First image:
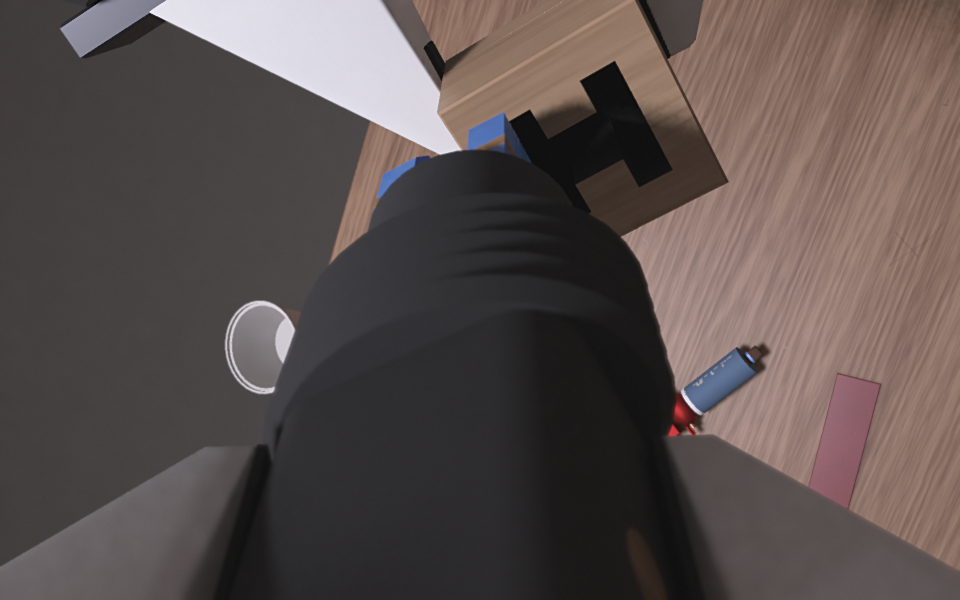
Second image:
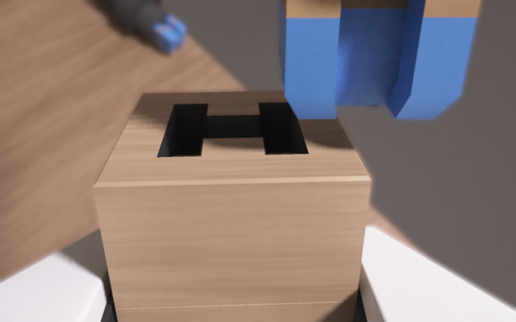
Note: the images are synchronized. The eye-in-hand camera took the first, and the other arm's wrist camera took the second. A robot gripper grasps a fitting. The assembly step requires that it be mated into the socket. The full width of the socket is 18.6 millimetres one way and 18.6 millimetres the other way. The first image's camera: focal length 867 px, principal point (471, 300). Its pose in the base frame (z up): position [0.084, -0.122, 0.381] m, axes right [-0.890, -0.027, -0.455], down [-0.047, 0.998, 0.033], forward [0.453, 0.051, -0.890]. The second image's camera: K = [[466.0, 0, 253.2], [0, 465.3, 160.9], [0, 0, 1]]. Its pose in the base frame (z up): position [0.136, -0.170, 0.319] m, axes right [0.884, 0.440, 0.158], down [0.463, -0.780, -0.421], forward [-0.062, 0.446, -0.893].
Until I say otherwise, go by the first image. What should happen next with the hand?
Twist the fitting 3 degrees anticlockwise, as seen from its rear end. Shift the fitting 15.9 mm to the right and 1.9 mm nearer to the camera. Then push it straight in.
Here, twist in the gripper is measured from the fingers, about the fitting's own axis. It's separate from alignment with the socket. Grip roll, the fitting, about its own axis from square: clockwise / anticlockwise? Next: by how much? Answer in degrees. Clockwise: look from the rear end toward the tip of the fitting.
27 degrees anticlockwise
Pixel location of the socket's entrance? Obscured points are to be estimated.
(585, 149)
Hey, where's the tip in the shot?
(476, 189)
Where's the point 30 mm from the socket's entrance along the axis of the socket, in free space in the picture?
(608, 249)
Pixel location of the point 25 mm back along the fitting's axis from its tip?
(471, 279)
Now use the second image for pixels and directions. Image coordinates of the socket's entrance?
(233, 126)
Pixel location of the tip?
(353, 96)
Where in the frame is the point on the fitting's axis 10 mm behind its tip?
(361, 14)
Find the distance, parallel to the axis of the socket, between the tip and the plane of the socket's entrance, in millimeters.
5.8 mm
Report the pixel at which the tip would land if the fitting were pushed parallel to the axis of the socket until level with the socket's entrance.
(349, 138)
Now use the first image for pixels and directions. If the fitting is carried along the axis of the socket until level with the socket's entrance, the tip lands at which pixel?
(476, 172)
